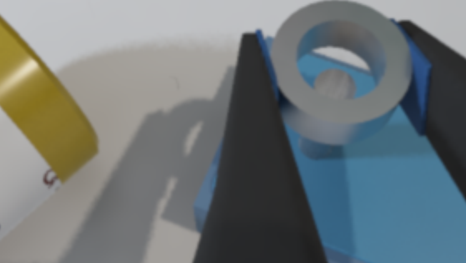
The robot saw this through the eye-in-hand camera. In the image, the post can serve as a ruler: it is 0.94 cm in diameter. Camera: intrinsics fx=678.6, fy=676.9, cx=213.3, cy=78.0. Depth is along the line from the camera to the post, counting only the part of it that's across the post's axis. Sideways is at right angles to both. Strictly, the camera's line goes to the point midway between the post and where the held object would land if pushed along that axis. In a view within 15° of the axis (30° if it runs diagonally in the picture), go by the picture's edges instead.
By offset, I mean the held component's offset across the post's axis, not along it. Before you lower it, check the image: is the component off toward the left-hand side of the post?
Yes
